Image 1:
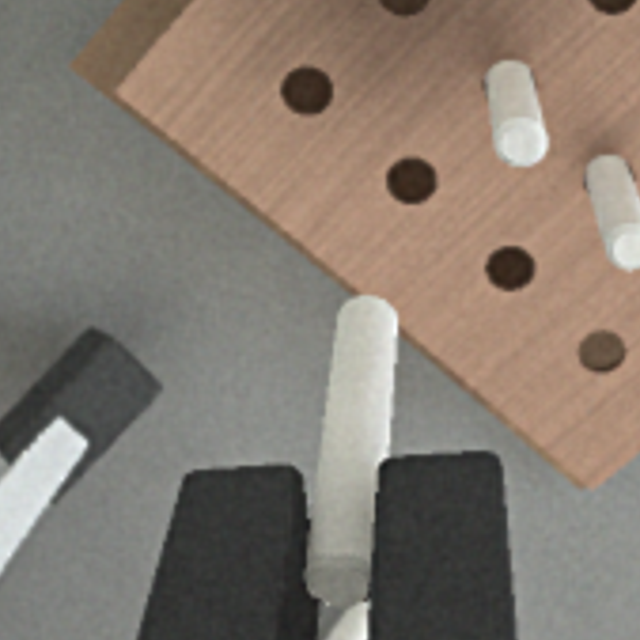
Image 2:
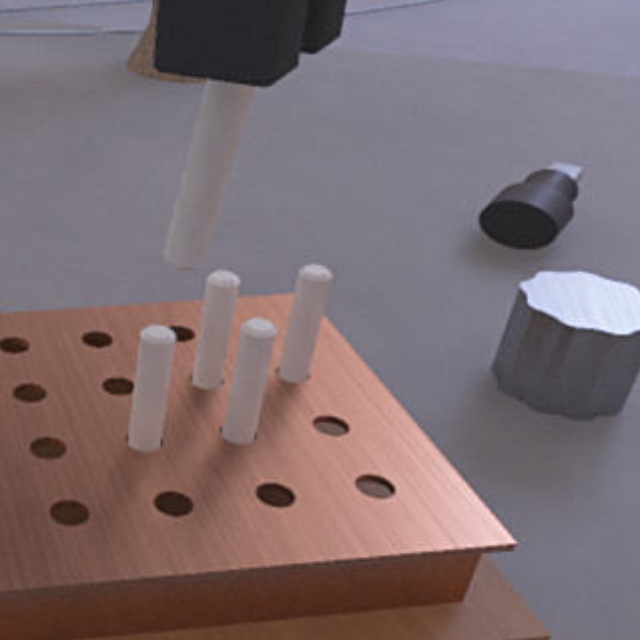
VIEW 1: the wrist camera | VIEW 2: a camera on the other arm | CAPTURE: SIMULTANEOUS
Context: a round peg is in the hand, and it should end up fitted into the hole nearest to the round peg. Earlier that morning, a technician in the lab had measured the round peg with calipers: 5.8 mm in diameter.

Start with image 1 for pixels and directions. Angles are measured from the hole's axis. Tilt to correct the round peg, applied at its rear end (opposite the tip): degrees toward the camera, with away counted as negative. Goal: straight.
7°

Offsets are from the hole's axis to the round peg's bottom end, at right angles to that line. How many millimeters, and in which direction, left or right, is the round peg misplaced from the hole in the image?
3.9 mm, left

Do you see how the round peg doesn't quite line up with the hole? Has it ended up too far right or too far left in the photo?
It's ended up too far left.

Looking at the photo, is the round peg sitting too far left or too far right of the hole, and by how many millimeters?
Too far left, 3.9 mm

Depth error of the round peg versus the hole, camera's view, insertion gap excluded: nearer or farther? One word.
nearer

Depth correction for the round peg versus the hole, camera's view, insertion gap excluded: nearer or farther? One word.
farther

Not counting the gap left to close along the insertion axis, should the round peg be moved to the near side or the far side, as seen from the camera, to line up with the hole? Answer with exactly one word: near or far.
far
